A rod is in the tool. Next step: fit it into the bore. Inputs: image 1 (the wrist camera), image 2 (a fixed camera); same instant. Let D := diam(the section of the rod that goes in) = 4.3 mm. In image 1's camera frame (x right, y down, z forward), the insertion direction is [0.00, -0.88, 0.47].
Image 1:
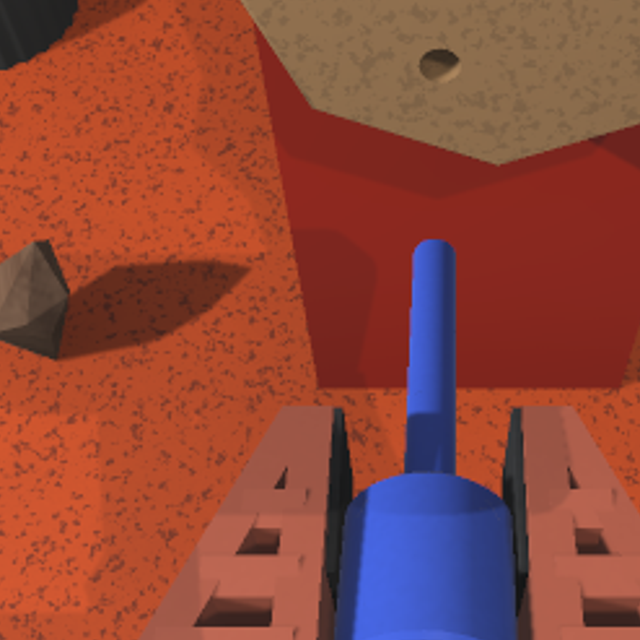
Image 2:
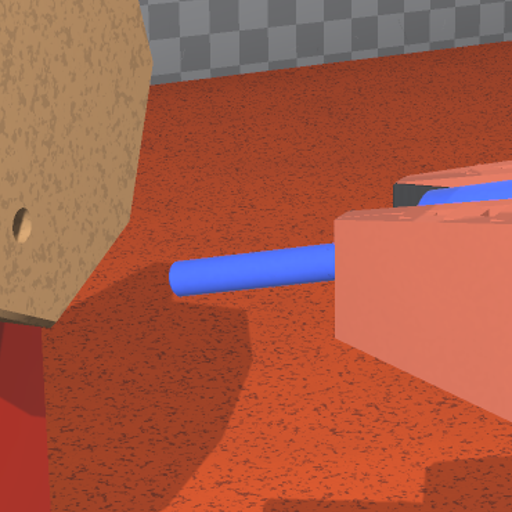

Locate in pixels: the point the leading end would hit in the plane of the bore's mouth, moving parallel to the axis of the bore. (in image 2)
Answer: (21, 262)
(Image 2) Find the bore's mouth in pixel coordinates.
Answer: (22, 225)
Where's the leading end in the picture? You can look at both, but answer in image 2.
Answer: (176, 279)
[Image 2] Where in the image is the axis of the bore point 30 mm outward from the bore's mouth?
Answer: (237, 247)
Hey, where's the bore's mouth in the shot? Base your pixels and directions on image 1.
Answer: (439, 66)
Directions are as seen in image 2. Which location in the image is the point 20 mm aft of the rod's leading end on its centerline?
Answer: (324, 262)
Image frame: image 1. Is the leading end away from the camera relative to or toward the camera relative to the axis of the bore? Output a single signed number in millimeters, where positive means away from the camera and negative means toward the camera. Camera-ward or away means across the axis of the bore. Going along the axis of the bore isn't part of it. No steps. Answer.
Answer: +4.6
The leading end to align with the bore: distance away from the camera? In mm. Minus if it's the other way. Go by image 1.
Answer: -4.6
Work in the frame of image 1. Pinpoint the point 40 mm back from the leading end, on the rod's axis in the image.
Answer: (426, 586)
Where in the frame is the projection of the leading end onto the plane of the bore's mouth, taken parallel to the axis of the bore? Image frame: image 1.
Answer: (434, 99)
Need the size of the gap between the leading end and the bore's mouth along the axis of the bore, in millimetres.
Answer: 22.0 mm
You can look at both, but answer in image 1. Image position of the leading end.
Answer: (434, 253)
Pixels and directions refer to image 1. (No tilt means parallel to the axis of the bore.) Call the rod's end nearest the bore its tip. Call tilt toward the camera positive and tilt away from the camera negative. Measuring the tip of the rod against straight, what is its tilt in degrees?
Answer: -12°
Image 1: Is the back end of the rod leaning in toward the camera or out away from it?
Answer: toward
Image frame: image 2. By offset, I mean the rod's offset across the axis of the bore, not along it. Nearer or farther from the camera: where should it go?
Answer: nearer
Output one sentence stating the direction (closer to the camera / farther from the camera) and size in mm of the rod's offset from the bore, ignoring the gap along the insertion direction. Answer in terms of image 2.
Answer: The rod is 0.8 mm farther from the camera.
